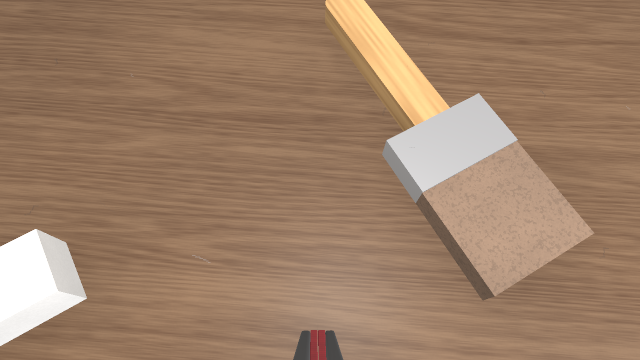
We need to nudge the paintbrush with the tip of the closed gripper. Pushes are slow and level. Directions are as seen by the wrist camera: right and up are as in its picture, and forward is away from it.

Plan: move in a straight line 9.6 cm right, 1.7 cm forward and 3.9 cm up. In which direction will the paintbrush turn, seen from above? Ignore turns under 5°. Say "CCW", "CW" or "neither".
CCW
